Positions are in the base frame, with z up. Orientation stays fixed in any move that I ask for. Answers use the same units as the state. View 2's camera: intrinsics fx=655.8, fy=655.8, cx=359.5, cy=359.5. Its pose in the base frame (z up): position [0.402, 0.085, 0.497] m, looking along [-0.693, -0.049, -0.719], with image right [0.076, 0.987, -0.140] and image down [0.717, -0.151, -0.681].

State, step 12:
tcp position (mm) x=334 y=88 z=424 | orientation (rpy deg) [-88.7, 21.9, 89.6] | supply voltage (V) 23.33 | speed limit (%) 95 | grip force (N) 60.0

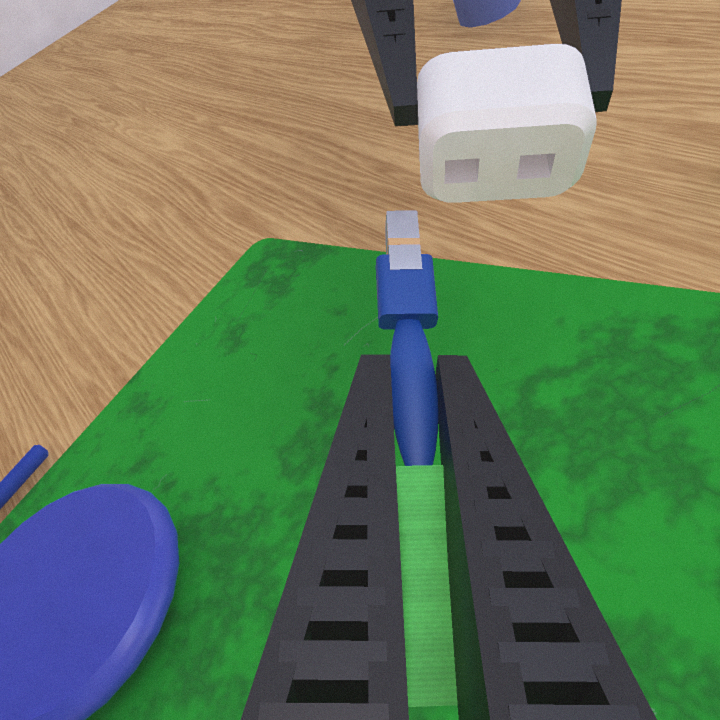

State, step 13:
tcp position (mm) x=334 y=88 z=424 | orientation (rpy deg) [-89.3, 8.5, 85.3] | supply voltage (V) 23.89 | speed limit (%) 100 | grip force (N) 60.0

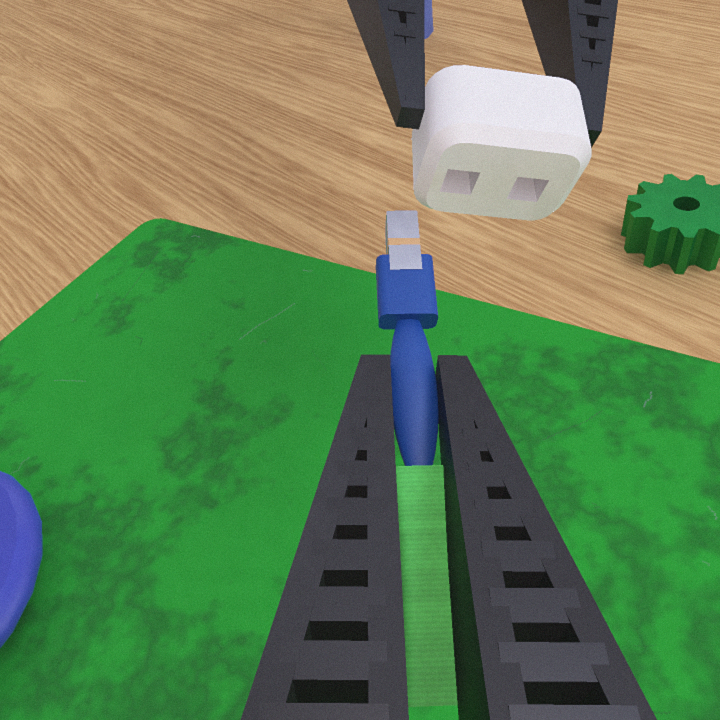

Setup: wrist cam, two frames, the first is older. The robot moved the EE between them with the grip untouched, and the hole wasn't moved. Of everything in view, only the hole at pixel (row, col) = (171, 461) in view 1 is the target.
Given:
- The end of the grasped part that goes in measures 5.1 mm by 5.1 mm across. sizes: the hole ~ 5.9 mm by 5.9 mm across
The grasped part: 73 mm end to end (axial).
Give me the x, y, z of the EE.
x=334 y=88 z=424
